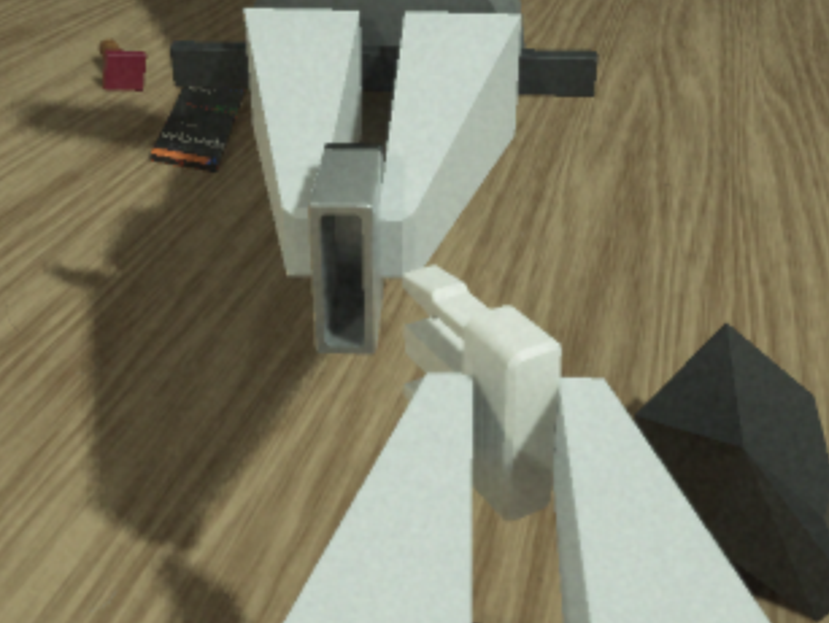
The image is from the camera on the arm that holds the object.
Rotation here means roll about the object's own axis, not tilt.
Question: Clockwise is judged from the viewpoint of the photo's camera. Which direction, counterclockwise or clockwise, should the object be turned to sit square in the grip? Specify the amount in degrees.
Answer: Clockwise, 1°

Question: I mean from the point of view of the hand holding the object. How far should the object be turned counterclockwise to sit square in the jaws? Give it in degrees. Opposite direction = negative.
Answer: -1
